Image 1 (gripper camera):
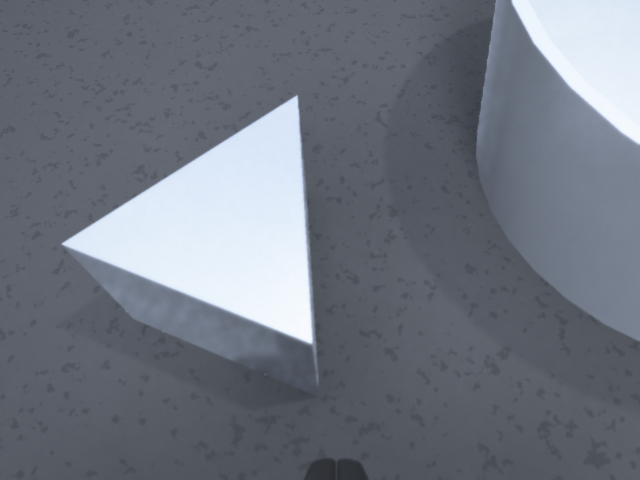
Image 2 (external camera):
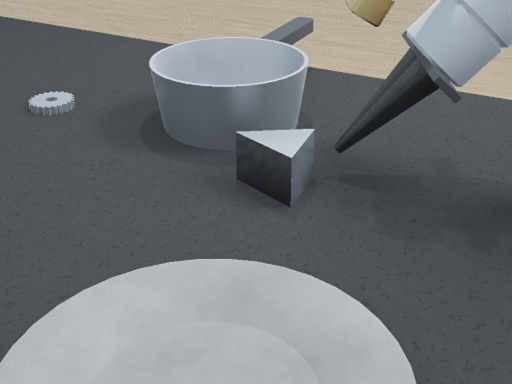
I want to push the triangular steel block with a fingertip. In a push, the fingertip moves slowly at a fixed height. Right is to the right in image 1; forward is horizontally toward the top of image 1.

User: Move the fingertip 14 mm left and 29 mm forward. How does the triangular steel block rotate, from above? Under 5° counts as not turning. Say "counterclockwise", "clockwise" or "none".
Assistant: counterclockwise
